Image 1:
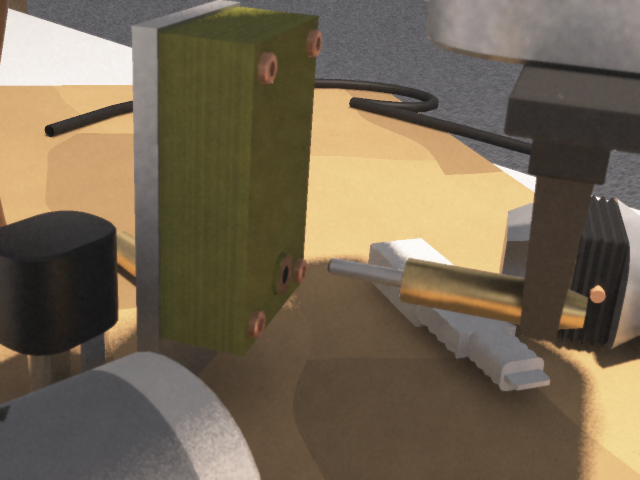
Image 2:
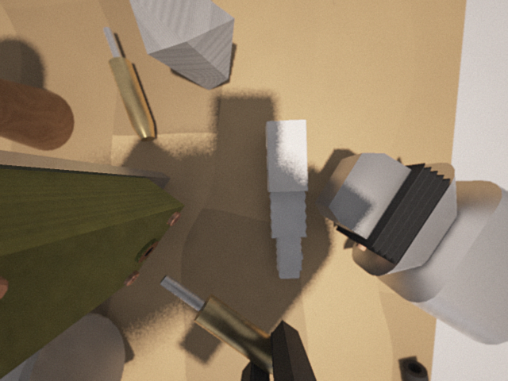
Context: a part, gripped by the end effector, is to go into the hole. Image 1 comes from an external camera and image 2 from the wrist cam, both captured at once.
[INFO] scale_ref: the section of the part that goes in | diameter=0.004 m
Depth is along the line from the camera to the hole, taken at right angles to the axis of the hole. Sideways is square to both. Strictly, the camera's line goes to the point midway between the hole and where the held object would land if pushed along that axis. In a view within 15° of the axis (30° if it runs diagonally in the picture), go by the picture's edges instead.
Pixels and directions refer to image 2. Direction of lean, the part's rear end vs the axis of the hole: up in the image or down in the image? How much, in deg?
0°
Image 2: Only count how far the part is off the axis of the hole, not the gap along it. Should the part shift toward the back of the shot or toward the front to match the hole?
Toward the back
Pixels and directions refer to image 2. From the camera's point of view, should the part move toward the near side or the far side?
Toward the far side.
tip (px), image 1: (329, 265)
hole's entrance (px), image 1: (285, 274)
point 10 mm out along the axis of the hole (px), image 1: (325, 282)
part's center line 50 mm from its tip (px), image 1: (549, 306)
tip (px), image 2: (163, 278)
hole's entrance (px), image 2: (148, 251)
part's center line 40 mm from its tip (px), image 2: (251, 340)
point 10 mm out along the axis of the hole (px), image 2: (169, 266)
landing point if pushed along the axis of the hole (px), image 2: (137, 260)
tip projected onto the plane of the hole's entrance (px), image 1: (283, 257)
